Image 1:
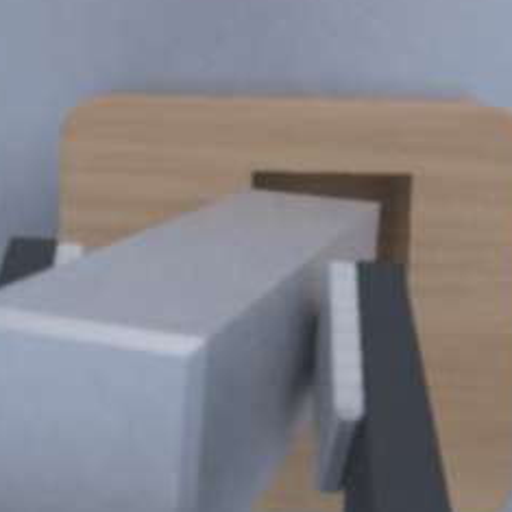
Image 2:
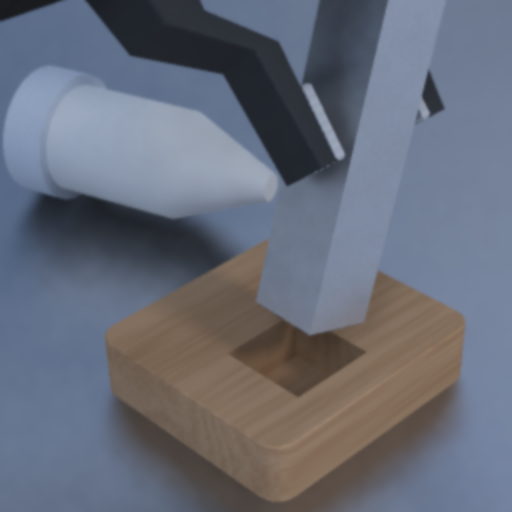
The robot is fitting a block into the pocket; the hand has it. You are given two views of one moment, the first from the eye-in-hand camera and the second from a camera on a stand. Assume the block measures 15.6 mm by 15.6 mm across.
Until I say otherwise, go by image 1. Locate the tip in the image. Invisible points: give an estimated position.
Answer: (309, 260)

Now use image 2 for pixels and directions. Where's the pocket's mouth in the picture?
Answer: (297, 352)

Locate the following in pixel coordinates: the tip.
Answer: (309, 315)

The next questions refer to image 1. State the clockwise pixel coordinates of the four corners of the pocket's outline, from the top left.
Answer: (251, 170), (412, 173), (406, 331), (248, 328)

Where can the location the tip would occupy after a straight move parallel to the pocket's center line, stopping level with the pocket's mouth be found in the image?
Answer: (304, 248)

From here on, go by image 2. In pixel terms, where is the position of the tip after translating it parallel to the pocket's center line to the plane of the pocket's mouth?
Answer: (309, 346)

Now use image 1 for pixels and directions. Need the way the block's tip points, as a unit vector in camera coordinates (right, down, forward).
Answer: [0.30, -0.10, 0.95]

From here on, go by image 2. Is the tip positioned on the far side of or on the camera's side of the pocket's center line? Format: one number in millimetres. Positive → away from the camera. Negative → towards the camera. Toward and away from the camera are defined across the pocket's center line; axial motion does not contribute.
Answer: 2.1

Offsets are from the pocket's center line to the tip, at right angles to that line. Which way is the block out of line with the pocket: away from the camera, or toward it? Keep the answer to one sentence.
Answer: It is out of line away from the camera.

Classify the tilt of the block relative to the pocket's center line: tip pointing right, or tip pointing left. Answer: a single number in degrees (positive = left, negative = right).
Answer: 11.8

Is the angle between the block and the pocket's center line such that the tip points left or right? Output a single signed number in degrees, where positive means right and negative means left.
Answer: -11.8

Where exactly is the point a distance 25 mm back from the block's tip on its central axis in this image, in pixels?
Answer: (336, 199)

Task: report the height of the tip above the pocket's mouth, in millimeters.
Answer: 7.8

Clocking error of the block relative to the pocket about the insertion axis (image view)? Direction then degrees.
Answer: CW 2.9 deg

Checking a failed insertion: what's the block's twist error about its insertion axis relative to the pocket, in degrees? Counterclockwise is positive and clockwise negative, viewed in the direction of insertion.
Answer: -2.9°

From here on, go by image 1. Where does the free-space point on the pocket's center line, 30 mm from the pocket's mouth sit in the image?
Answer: (360, 306)

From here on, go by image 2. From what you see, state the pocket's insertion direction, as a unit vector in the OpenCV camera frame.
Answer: [0.04, 0.79, 0.61]

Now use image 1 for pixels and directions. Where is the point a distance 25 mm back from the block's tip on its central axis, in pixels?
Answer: (254, 304)

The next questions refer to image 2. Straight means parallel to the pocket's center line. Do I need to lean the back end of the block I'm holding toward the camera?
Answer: Yes.

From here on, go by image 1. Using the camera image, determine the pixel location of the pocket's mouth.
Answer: (329, 251)

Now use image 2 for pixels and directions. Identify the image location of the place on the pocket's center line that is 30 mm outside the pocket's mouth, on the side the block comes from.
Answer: (296, 227)

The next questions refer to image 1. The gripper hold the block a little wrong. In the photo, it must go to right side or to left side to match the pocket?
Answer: Right side

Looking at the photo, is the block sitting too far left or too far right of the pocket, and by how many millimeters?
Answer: Too far left, 3.2 mm
